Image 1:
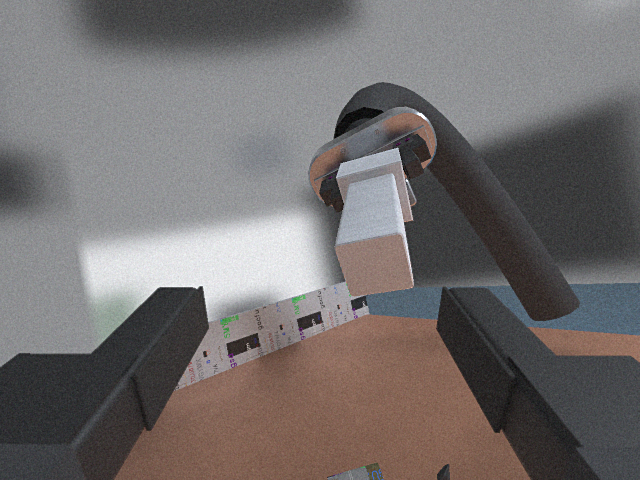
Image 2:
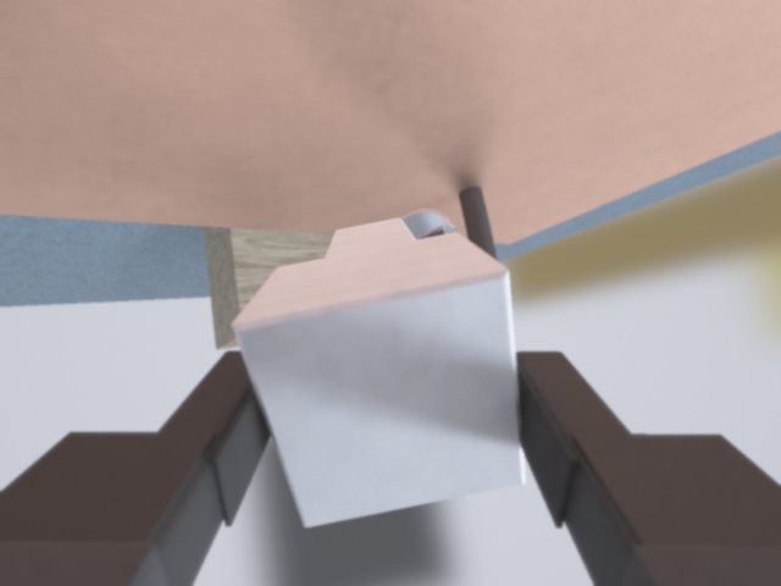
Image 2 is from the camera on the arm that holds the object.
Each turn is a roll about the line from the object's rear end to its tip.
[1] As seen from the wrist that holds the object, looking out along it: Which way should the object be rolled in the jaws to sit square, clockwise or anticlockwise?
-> clockwise
